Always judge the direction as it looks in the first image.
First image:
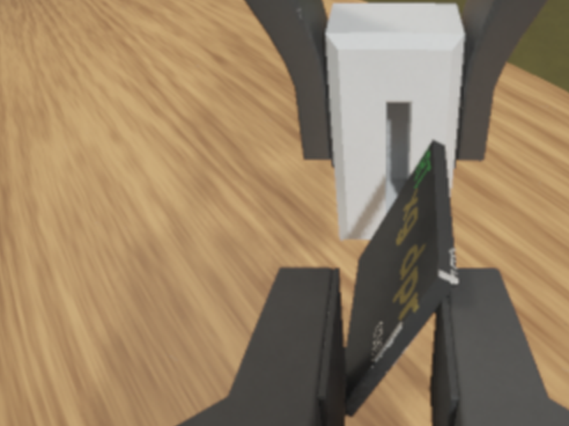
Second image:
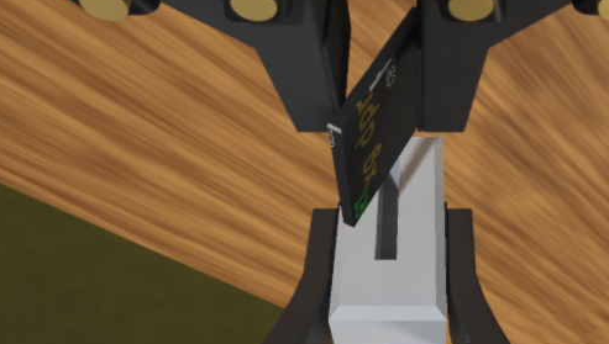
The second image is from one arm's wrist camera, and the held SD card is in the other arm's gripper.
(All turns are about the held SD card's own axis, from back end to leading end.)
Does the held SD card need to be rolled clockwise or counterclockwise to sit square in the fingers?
Counterclockwise
